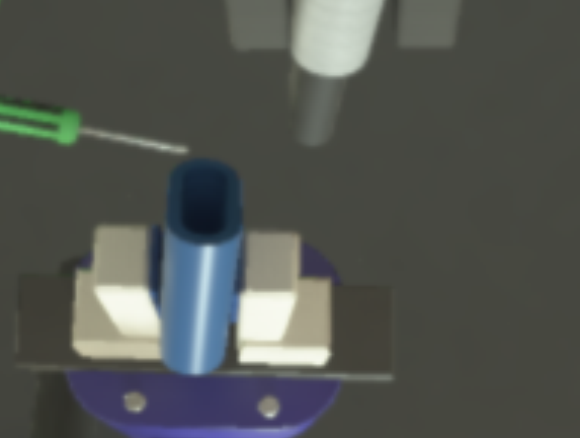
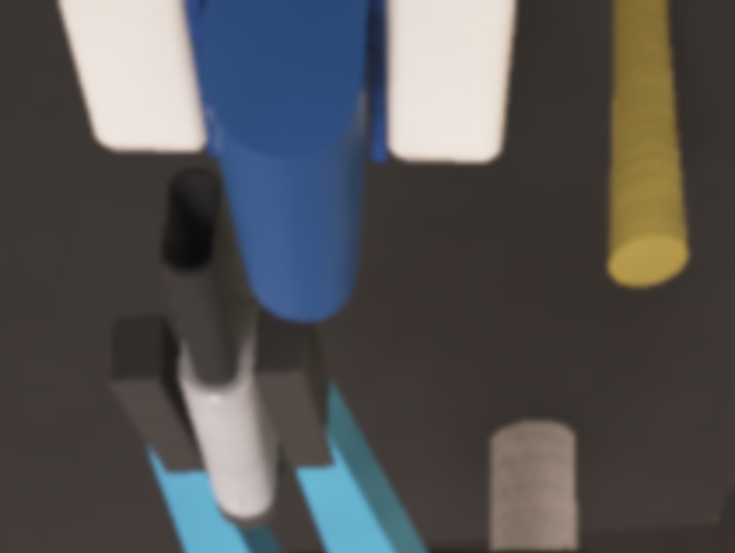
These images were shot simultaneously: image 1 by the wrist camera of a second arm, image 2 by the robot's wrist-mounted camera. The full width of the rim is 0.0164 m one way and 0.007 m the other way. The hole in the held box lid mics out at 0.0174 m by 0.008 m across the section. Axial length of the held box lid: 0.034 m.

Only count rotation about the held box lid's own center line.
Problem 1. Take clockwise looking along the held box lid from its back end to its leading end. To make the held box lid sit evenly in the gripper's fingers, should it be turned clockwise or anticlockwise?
anticlockwise
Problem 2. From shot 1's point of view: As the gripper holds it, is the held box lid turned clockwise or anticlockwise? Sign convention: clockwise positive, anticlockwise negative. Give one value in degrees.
-3
